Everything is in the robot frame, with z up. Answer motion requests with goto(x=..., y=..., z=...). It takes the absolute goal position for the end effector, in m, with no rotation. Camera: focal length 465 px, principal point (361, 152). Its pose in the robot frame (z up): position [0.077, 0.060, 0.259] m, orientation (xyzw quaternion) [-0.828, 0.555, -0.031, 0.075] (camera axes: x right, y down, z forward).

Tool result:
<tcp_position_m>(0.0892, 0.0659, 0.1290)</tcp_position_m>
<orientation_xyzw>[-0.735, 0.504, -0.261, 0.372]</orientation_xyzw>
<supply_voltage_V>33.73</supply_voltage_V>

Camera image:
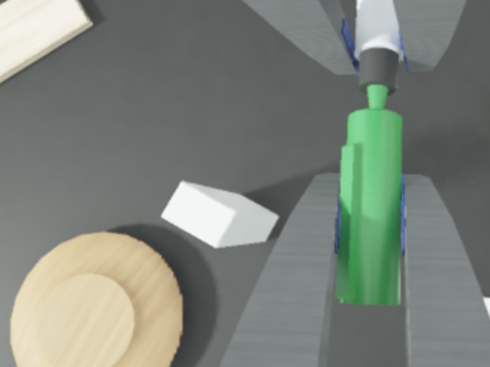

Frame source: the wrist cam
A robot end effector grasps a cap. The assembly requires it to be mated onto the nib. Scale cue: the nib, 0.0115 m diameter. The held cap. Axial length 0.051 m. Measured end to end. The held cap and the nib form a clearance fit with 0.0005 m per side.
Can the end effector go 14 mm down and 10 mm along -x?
goto(x=0.0792, y=0.0659, z=0.1150)
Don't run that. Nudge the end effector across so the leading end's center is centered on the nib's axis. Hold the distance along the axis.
goto(x=0.0899, y=0.0657, z=0.1330)
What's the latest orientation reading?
[-0.735, 0.504, -0.261, 0.372]
